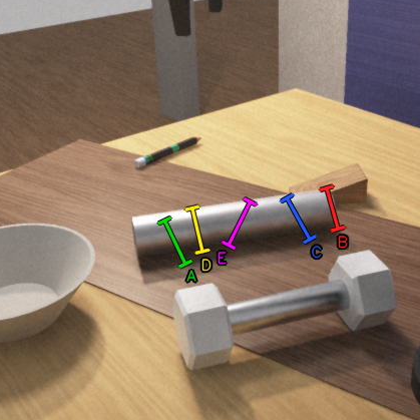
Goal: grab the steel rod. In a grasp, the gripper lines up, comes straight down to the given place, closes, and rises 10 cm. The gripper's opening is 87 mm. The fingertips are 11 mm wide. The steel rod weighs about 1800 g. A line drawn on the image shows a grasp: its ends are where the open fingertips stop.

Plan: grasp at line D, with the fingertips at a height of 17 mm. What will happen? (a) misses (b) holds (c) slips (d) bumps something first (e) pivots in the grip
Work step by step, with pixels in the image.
Open fingertips: (192, 208) and (202, 251)
Way in: clear.
The fingers overlap it by 22 mm from their tips.
Width at the pads: 39 mm
Once gripped, the pads press on it about 5° from head-on.
Weight: about 1800 g
Center of mass: (234, 222), 37 mm horizontally from the middle of where it's gripped
That's more twist than the pads can resist.
Answer: e
